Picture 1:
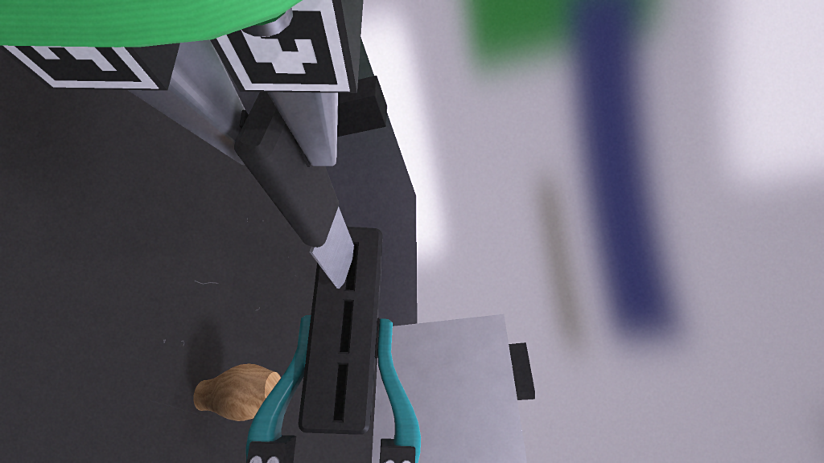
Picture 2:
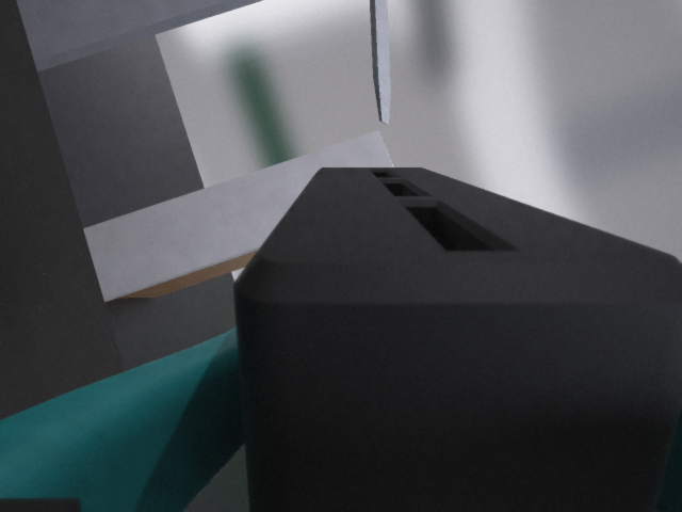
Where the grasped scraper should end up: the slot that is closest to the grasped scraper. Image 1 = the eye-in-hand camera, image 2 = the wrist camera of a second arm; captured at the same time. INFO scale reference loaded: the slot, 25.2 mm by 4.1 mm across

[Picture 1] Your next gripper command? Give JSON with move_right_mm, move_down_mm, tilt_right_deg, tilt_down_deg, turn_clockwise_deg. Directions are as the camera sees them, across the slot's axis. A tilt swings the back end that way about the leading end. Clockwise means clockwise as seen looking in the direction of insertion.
{"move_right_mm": 0.8, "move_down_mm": -5.0, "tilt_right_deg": 4, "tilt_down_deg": 2, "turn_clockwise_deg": -13}
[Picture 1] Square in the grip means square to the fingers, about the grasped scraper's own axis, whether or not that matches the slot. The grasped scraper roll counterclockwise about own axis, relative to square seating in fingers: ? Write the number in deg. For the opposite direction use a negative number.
-15
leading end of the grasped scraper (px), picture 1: (347, 270)
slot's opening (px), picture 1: (351, 265)
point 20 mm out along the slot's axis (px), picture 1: (348, 256)
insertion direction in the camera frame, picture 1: [-0.08, 0.30, 0.95]
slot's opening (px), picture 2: (383, 172)
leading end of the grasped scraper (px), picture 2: (384, 122)
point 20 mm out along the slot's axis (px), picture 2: (385, 86)
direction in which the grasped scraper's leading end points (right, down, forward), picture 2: [0.07, 0.97, 0.23]
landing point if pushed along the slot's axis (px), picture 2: (383, 174)
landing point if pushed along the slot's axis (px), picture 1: (349, 275)
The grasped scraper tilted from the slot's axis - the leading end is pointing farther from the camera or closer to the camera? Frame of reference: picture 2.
closer
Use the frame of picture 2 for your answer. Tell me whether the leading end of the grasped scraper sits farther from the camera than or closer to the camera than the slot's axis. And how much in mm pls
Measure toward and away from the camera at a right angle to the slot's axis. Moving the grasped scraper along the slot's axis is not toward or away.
closer, 5.1 mm
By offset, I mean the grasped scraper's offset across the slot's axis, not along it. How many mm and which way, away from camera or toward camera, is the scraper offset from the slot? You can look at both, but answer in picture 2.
5.1 mm toward the camera.
